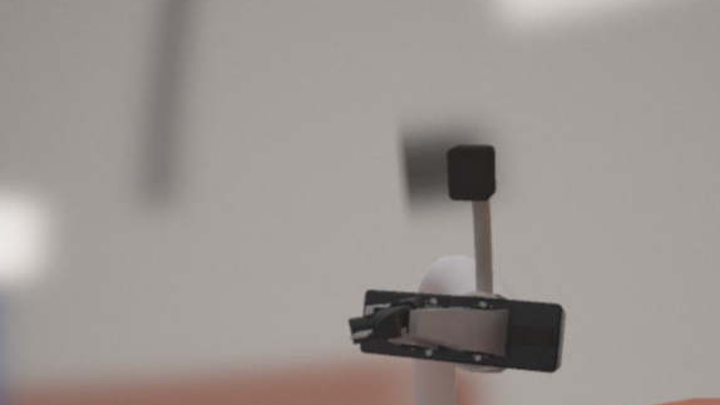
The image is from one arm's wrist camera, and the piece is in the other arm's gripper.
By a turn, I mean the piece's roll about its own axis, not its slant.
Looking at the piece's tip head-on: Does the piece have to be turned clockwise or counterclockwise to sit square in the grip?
Clockwise
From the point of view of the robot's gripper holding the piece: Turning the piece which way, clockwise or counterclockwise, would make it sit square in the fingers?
Counterclockwise
